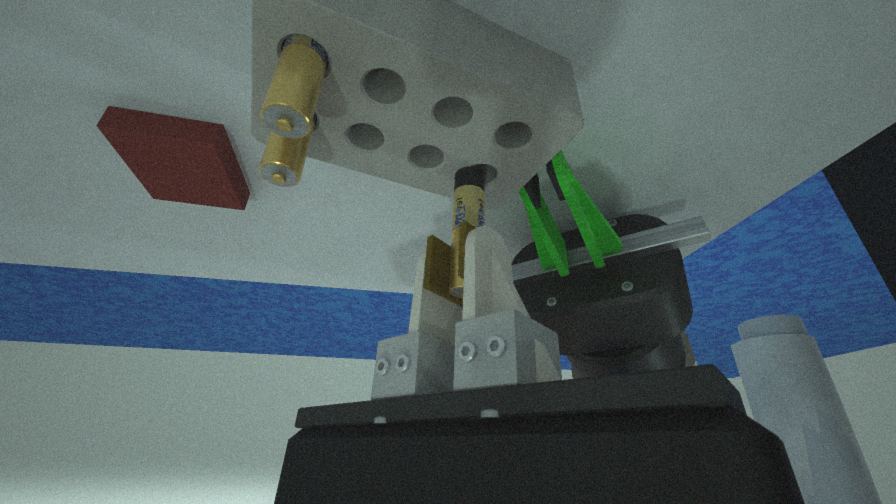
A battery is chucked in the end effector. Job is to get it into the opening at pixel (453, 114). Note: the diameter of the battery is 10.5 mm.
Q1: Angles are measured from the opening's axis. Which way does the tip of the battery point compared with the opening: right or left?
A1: Right

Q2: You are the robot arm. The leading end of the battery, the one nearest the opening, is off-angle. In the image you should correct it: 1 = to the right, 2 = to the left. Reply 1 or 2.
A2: 2

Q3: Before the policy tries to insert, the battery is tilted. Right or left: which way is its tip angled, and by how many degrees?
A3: Right, 2 degrees

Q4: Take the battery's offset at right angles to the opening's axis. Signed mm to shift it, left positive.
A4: 5.2 mm

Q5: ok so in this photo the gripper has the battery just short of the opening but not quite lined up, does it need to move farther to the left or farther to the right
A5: farther to the left

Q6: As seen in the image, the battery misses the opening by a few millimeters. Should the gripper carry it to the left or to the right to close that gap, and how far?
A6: To the left, 5.2 mm

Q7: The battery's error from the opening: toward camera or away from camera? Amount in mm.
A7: Away from camera, 26.8 mm.

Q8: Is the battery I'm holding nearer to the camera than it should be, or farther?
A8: It's farther than it should be.

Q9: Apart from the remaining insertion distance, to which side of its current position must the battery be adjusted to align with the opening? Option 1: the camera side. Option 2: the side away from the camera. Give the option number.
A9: 1
